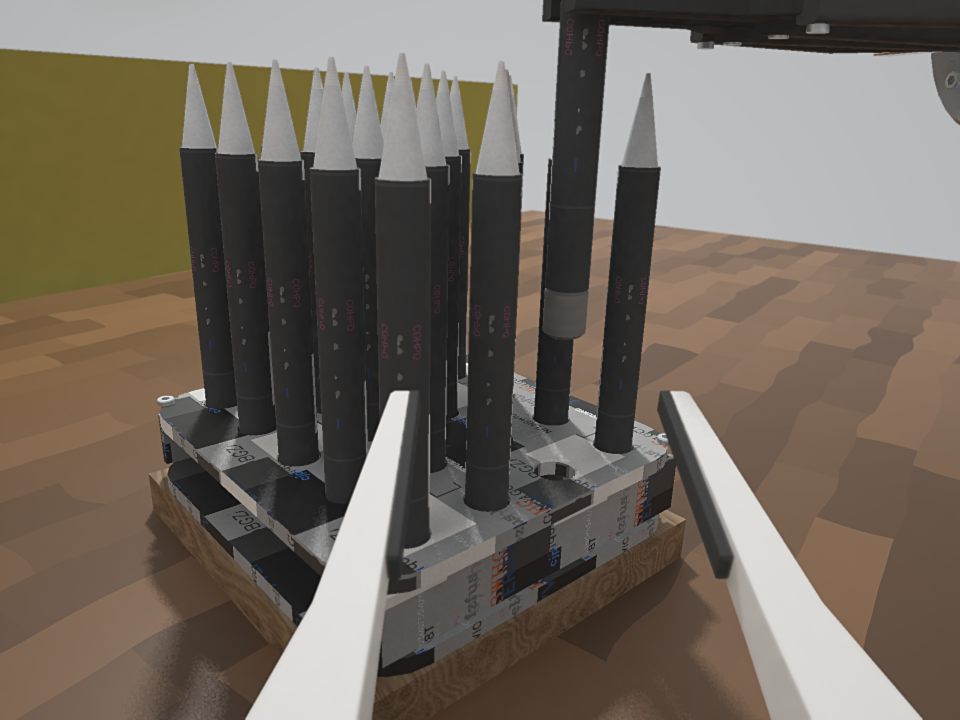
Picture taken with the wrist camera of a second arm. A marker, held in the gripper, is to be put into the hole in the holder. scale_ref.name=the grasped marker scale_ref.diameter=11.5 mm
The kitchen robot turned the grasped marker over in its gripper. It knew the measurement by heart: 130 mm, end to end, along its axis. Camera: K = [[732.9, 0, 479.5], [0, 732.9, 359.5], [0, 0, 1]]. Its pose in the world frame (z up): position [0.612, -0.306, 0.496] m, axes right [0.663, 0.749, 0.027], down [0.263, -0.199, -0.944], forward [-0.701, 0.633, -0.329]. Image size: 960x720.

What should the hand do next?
It's lined up and straight, so guide it straight in.
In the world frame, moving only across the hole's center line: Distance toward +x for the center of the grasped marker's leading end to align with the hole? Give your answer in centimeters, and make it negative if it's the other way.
0.00
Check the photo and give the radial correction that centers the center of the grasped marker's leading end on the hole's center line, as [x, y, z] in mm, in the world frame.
[0.0, 0.1, 0.0]
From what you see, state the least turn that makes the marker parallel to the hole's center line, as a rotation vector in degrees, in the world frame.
[-1, -1, 0]
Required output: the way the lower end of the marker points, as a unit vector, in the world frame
[-0.02, 0.02, -1.00]
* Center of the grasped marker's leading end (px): (563, 333)
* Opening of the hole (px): (554, 469)
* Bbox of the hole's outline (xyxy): [534, 460, 575, 479]
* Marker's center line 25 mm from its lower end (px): (569, 242)
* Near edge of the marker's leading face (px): (563, 339)
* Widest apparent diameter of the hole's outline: 42 px
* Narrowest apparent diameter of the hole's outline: 19 px
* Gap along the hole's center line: 4.09 cm
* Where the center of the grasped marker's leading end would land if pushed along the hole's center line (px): (554, 469)
